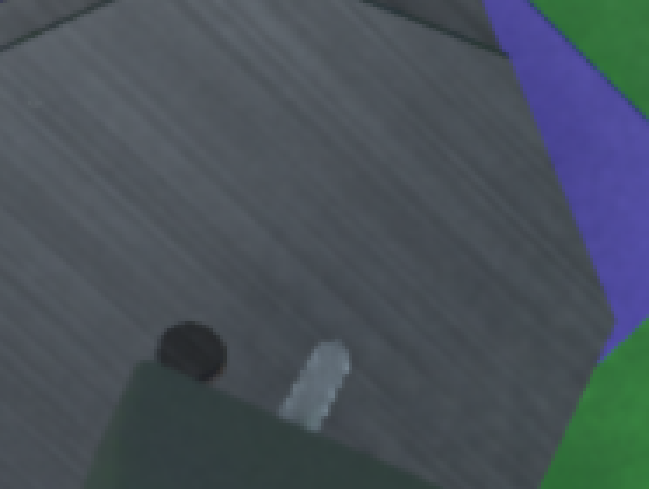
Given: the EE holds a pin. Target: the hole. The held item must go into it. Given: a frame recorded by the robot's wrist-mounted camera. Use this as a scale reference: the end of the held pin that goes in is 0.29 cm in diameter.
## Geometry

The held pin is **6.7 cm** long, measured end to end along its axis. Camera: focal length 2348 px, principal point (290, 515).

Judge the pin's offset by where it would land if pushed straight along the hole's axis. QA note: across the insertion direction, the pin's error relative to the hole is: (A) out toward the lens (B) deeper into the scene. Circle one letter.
A
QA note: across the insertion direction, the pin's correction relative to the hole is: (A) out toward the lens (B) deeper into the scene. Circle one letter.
B
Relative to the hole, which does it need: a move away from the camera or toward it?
away
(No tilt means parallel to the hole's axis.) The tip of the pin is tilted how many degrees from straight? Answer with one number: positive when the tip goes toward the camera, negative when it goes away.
-3°
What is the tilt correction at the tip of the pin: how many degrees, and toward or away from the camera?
3° toward the camera
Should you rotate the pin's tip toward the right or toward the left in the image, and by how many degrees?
Toward the left, 12°
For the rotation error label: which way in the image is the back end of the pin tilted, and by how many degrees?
Left, 12°
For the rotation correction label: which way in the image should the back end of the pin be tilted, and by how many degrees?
Right, 12°
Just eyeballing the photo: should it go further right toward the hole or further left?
It should go further left.
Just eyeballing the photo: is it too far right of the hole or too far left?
It's too far right.
